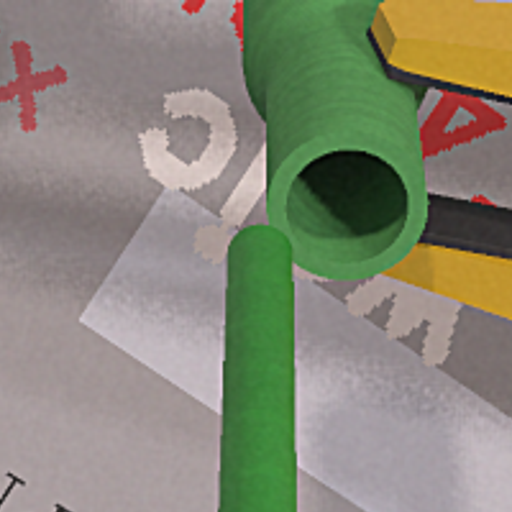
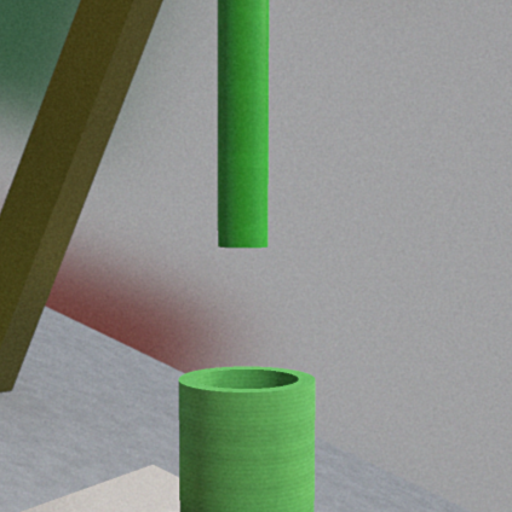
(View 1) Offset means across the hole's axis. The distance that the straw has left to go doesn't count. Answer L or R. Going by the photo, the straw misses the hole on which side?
L
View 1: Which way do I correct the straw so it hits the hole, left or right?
right
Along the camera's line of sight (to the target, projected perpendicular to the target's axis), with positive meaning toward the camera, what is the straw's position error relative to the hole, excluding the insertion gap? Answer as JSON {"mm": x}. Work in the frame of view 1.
{"mm": 3}
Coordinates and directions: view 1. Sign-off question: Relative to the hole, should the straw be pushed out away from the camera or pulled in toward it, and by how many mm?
Out away from the camera, 3 mm
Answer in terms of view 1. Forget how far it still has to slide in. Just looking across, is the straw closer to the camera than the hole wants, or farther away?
closer
